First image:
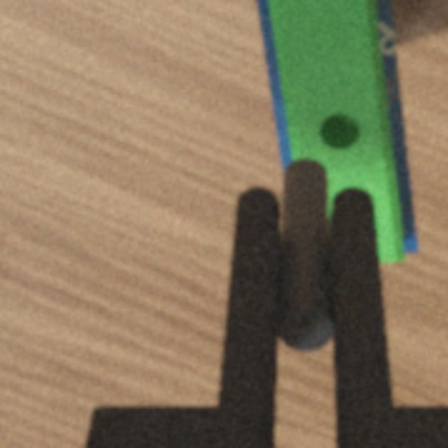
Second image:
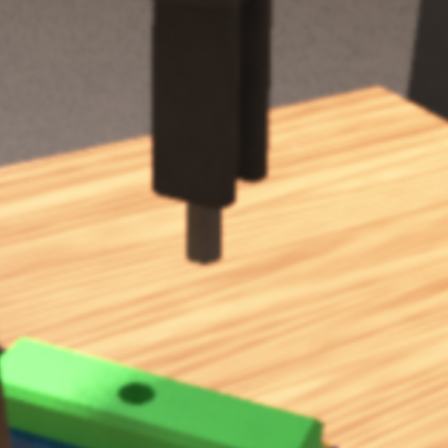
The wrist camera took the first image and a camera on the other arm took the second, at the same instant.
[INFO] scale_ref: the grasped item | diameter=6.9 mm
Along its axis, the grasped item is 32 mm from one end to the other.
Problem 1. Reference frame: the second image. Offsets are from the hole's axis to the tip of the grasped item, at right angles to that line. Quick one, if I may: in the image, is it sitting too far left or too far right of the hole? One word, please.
right
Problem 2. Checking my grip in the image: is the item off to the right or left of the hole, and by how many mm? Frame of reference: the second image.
Right, 10 mm
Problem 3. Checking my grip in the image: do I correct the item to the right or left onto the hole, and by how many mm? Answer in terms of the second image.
Left, 10 mm
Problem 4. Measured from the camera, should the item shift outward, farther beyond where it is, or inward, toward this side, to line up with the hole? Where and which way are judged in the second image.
Inward
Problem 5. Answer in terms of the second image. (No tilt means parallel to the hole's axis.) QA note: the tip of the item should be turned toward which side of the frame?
Left
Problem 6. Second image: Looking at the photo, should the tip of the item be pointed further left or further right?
It should be pointed further left.
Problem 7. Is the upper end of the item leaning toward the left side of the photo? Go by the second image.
Yes
